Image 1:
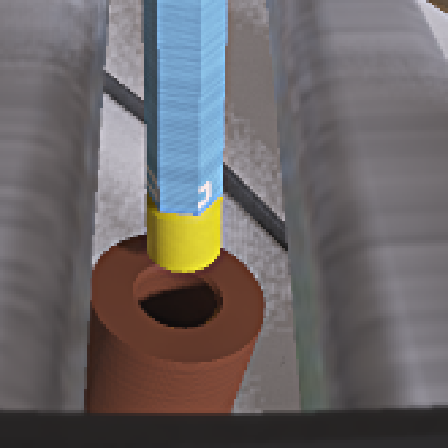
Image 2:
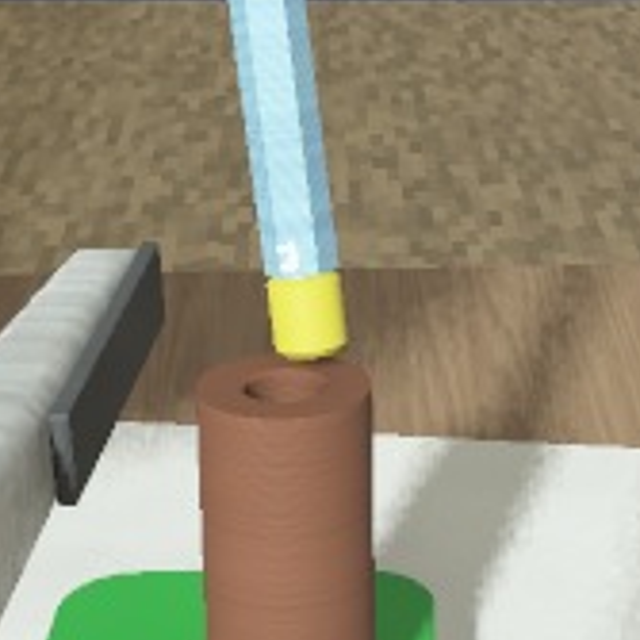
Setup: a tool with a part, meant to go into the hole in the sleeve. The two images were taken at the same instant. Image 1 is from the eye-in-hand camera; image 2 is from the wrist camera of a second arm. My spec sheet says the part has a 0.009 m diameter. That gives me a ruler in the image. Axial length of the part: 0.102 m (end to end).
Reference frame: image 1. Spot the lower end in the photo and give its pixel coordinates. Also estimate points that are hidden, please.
(183, 251)

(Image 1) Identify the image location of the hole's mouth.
(177, 295)

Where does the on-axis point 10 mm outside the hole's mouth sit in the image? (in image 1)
(193, 239)

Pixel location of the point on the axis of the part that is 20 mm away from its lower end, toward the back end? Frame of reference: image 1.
(184, 129)

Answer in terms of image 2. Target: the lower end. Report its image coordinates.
(312, 351)

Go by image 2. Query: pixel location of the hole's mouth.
(284, 385)

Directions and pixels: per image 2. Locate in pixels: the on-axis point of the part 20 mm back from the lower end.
(292, 193)

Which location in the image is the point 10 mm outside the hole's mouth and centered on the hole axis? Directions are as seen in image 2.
(282, 309)

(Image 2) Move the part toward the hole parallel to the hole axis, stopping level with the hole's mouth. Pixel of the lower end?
(313, 376)

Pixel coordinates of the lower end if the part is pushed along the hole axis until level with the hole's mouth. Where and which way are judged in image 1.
(178, 269)

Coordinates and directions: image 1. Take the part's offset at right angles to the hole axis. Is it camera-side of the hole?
No.

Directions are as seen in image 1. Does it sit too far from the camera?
Yes.

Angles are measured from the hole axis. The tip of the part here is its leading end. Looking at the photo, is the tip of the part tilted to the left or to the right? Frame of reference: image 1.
To the right.

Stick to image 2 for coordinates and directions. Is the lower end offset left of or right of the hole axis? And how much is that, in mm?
3.6 mm right
